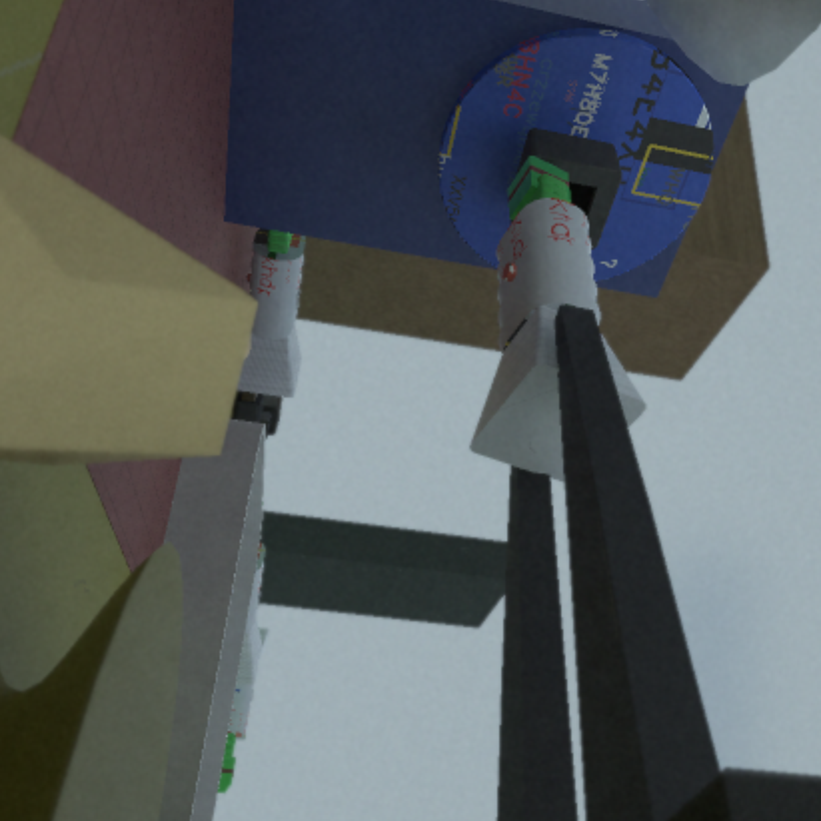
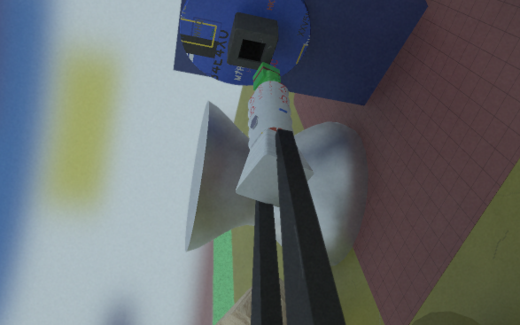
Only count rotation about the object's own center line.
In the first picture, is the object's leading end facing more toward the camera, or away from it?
away
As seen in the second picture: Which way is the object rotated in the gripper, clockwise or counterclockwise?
clockwise
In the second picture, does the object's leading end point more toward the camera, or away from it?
away
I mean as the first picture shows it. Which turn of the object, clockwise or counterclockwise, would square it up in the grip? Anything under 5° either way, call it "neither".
counterclockwise
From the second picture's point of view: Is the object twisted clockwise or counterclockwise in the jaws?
clockwise
